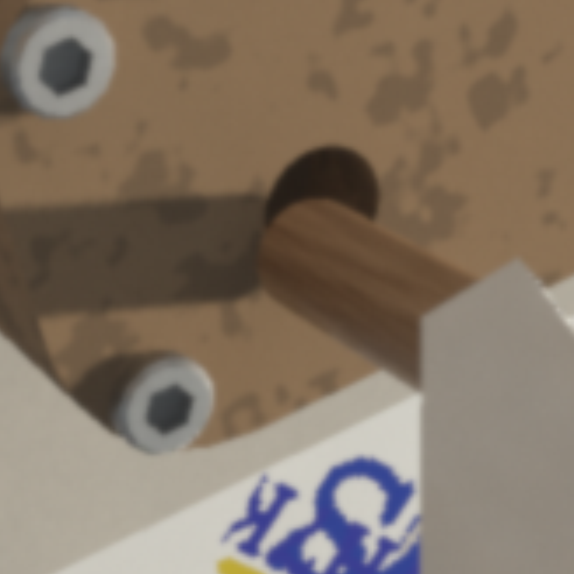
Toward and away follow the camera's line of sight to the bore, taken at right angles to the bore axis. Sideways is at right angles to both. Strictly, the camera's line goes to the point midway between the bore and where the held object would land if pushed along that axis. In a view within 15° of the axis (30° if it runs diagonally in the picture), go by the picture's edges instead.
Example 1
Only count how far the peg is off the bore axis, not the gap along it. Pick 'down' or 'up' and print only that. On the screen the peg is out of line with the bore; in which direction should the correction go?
up
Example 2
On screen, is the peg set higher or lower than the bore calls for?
lower
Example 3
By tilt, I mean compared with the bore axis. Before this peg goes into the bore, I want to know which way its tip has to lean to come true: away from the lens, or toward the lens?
Toward the lens
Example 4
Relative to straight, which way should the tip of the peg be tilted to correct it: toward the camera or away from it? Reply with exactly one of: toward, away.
toward
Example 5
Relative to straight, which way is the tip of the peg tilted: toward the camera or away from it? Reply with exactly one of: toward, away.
away
